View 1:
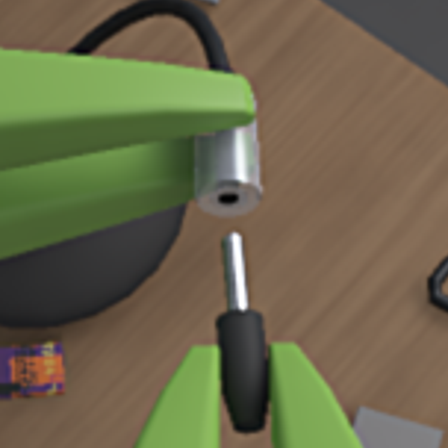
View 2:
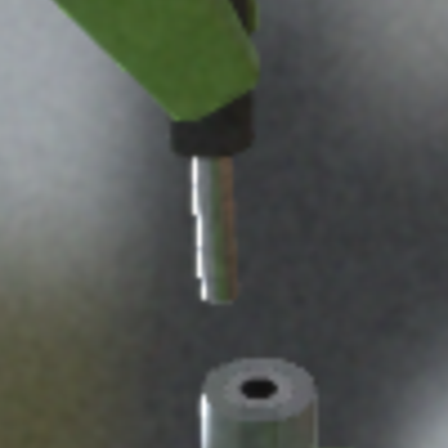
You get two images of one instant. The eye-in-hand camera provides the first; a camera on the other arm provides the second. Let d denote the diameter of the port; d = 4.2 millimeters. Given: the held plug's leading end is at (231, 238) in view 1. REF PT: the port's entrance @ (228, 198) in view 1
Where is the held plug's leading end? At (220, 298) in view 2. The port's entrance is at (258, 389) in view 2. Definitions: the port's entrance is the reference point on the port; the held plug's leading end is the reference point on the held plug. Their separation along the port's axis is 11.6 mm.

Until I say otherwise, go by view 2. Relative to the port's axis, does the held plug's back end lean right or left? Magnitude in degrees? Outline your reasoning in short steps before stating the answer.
Tip at (220, 298)
10 mm back along its center line: (215, 213)
If it were straight, that would be at (218, 214)
The difference has a component of 3.1 px left
At about 9.72 px/mm, that's 3.1 / 9.72 = 0.3 mm
Its back end leans asin(0.3 / 10) = 2° that way, so its tip points right
So: Left, 2 degrees

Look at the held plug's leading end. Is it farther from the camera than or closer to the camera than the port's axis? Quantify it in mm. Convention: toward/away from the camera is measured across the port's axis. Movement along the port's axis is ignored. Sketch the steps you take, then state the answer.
View 2: tip at (220, 298), port at (258, 389)
View 1: tip at (231, 238), port at (228, 198)
Let g be the gap along the axis, d the offset away from view 2's camera, and s the offset to the right in view 2
s ≈ -3.9 mm
In view 2 it looks 9.6 mm out along the axis: 0.83 g + 0.56 d + 0.01 s = 9.6
In view 1 it looks 0.1 mm across the axis (right is positive): 1.0 d = 0.1
Solving: g = 11.5 mm, d = 0.1 mm
So: Farther, 0.1 mm

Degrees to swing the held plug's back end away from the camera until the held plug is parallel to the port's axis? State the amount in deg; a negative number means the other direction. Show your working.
If it were straight, the held plug would be seen about 59° from end-on
It's seen about 61° from end-on
Its back end leans 61 - 59 = 2° farther from the camera, so its tip points closer to the camera
So: -2
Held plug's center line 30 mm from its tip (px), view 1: (244, 379)
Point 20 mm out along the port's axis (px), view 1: (233, 287)
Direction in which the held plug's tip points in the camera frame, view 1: [-0.07, -0.91, 0.42]
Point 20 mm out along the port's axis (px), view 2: (257, 228)
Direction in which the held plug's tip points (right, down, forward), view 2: [0.06, 0.78, 0.62]
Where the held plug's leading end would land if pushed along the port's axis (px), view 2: (223, 389)
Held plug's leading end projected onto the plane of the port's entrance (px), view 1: (228, 186)
